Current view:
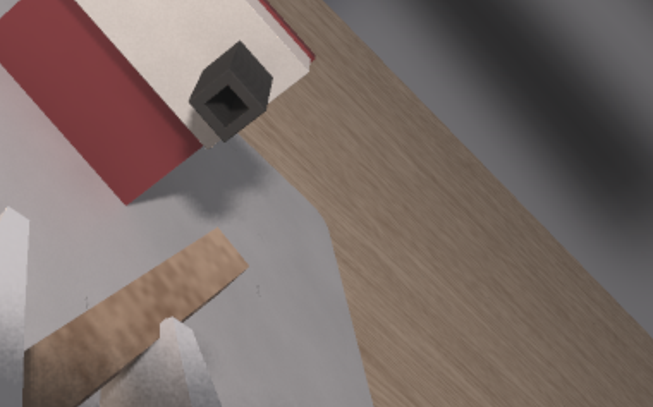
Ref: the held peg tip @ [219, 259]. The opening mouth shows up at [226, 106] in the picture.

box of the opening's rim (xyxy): [204, 85, 249, 127]
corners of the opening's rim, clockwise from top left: [204, 104], [227, 85], [249, 109], [225, 127]
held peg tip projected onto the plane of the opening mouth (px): [262, 77]
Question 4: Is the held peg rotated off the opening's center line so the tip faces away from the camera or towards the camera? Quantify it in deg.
away, 4°
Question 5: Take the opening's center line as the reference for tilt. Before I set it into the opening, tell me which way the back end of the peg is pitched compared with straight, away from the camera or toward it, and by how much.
Toward the camera by 4°
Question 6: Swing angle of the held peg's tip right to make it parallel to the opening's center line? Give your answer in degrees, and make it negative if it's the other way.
-20
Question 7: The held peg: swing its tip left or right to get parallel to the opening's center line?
left
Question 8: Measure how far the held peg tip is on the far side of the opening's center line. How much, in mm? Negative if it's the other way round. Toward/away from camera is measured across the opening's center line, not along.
-10.2
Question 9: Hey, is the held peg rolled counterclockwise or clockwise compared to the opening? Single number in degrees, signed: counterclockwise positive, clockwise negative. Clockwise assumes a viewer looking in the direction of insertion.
+7
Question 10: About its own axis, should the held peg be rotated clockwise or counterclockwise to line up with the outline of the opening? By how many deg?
clockwise, 7°
